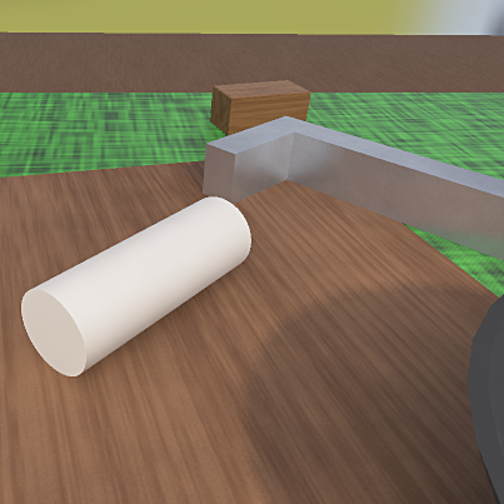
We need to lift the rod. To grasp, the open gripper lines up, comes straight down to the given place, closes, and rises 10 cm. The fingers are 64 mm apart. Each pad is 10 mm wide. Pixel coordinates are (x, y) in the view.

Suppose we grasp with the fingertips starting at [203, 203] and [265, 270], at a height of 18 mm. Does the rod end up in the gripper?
No
